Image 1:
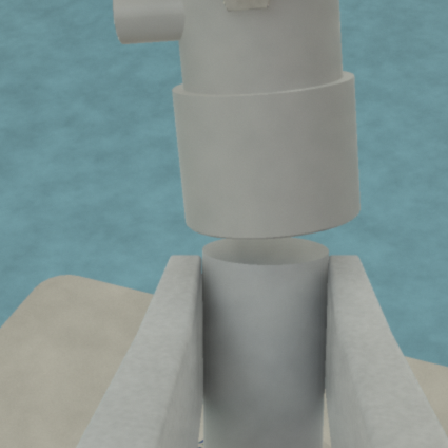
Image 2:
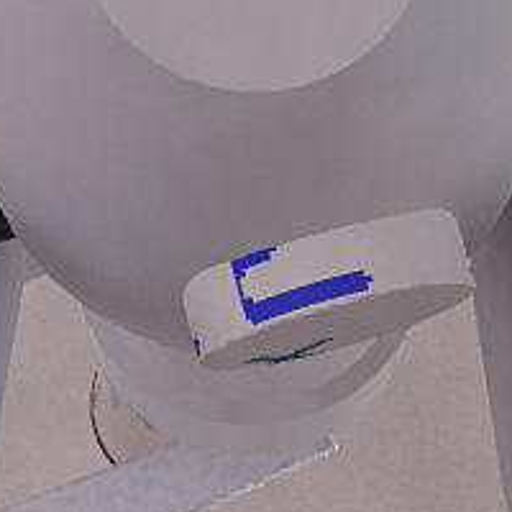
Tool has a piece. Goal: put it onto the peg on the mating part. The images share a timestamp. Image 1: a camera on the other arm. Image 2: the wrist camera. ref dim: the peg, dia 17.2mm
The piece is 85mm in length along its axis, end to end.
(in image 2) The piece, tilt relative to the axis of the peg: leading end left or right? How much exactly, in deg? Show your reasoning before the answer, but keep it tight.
Leading end at [249, 295]
50 mm back along its center line: [252, 128]
If it were straight, that would be at [319, 192]
The difference has a component of 66.7 px left
At about 18.95 px/mm, that's 66.7 / 18.95 = 3.5 mm
Its rear end leans asin(3.5 / 50) = 4° that way, so its leading end points right
Answer: right, 4°
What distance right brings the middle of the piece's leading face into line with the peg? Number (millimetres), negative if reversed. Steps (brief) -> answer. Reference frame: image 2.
Leading end at [249, 295], peg at [272, 279]
Gap along the axis ≈ 5.1 mm
Pushed straight on, it lands at [244, 302]
Its miss has a component of 27.4 px left
Scale that way ≈ 13.64 px/mm
Offset = 27.4 / 13.64 = 2.0 mm
Answer: 2.0
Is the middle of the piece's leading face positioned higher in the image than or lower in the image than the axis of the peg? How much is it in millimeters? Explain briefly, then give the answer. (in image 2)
Leading end at [249, 295], peg at [272, 279]
Gap along the axis ≈ 5.1 mm
Pushed straight on, it lands at [244, 302]
Its miss has a component of 23.6 px down in the image
Scale that way ≈ 13.61 px/mm
Offset = 23.6 / 13.61 = 1.7 mm
Answer: lower, 1.7 mm
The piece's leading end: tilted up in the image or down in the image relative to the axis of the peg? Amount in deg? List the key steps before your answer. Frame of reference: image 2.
Leading end at [249, 295]
50 mm back along its center line: [252, 128]
If it were straight, that would be at [319, 192]
The difference has a component of 64.1 px up in the image
At about 18.77 px/mm, that's 64.1 / 18.77 = 3.4 mm
Its rear end leans asin(3.4 / 50) = 4° that way, so its leading end points down in the image
Answer: down, 4°
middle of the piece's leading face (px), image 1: [273, 216]
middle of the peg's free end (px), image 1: [265, 249]
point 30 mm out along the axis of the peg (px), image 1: [268, 19]
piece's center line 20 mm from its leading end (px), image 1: [261, 61]
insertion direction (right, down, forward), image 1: [-0.01, 0.95, 0.32]
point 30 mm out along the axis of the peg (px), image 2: [311, 224]
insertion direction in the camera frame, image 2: [-0.10, 0.15, 0.98]
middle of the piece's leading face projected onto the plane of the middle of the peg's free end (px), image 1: [272, 254]
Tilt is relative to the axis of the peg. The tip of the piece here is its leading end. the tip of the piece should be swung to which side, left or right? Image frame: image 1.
left
